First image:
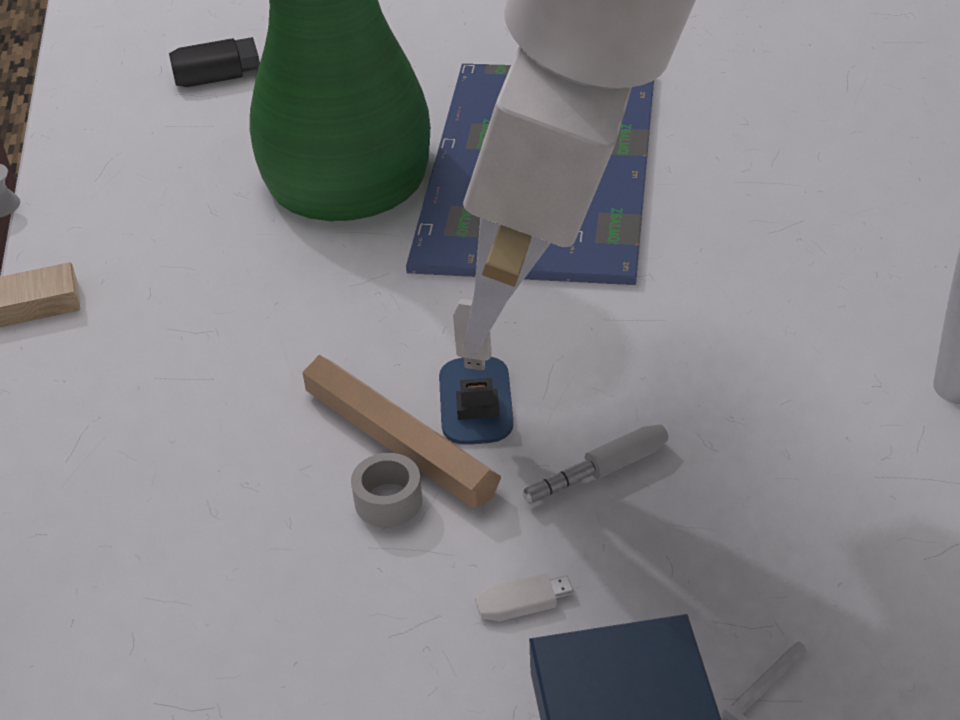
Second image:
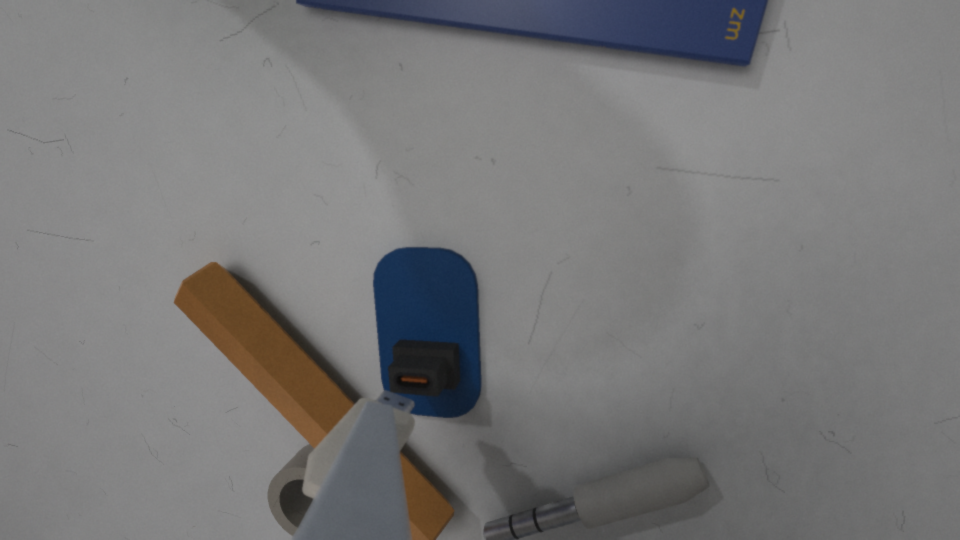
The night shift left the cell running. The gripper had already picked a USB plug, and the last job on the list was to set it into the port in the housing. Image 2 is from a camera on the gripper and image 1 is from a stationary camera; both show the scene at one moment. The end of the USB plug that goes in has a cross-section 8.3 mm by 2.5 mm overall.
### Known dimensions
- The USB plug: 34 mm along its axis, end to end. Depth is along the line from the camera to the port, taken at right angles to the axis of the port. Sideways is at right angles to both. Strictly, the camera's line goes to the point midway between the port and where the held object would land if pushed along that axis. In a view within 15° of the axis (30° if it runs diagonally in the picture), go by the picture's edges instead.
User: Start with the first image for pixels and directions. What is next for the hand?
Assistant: Roll the USB plug 17° anticlockwise, as seen from its tail end. Then guide it straight in.
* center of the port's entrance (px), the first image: (476, 385)
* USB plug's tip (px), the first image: (475, 367)
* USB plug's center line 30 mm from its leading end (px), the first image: (470, 310)
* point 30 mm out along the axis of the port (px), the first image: (472, 329)
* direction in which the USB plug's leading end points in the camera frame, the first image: [0.05, 0.72, 0.69]
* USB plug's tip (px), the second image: (398, 399)
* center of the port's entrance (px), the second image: (412, 381)
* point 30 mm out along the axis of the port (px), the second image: (359, 449)
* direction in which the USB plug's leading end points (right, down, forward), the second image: [0.24, -0.26, 0.94]
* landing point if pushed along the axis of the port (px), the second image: (412, 381)
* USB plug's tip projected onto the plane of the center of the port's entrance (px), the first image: (476, 384)
